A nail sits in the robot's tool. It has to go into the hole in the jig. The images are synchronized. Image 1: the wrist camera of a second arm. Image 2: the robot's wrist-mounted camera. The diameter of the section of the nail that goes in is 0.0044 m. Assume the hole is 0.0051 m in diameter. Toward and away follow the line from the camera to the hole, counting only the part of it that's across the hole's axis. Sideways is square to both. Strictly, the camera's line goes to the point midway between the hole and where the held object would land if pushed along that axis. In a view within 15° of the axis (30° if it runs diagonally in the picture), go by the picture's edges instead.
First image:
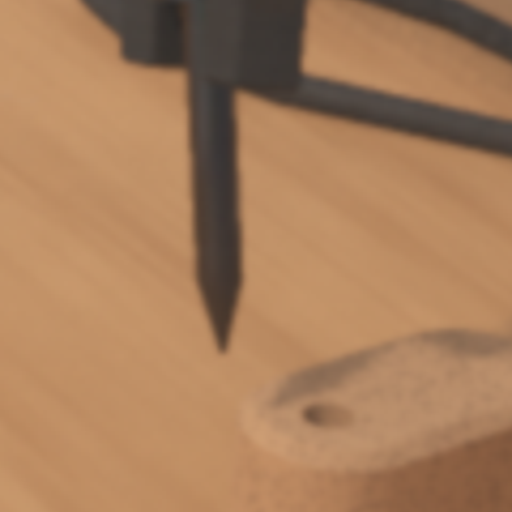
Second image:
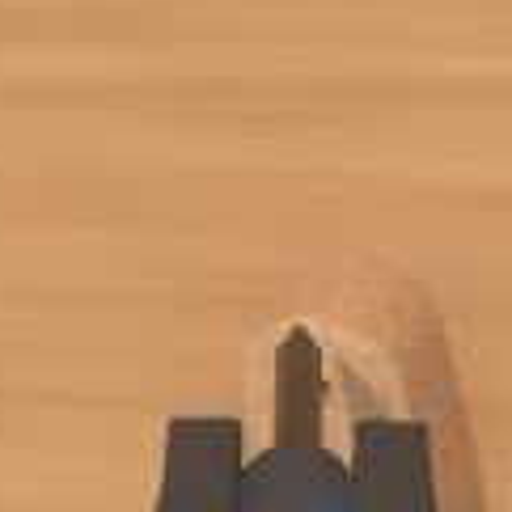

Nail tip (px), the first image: [222, 354]
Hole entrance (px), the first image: [328, 415]
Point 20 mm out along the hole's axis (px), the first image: [349, 212]
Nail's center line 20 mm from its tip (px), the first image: [212, 124]
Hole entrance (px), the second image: [308, 391]
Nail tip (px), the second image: [299, 325]
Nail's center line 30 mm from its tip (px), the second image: [296, 486]
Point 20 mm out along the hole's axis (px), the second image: [247, 485]
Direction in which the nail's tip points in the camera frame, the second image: [0.07, -0.46, 0.89]
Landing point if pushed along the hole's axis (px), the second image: [320, 295]
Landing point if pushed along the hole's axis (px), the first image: [217, 427]

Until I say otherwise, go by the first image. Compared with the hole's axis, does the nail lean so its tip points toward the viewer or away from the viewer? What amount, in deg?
Toward, 15°

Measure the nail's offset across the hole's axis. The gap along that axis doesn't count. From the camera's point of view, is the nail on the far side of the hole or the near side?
The near side

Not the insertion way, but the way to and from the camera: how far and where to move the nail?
4.5 mm farther from the camera

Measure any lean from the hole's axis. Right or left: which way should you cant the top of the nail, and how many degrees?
Right, 7 degrees

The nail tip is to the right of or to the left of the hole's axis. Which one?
Left

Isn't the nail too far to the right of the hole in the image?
No

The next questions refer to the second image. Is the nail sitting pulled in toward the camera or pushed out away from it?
Pulled in toward the camera, 10.1 mm.
